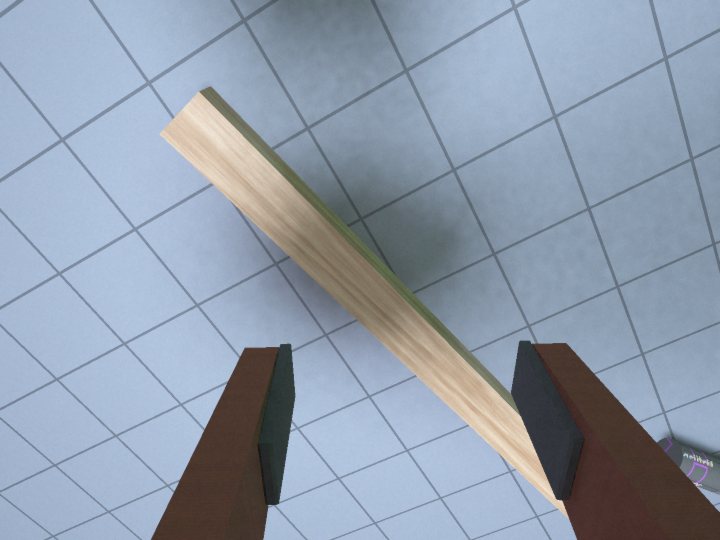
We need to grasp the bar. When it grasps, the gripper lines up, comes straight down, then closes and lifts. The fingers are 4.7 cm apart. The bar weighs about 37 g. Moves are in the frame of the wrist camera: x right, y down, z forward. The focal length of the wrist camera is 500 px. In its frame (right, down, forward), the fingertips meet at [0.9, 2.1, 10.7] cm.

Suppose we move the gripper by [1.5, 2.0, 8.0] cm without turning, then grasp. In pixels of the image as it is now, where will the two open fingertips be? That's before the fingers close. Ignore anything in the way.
[362, 380] and [488, 378]

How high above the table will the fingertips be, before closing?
2.1 cm

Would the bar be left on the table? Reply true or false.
true

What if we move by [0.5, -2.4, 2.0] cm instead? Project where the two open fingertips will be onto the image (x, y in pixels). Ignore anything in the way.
[324, 259] and [509, 256]

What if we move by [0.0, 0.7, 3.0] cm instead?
[309, 373] and [481, 371]

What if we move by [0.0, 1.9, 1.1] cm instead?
[299, 440] and [500, 437]
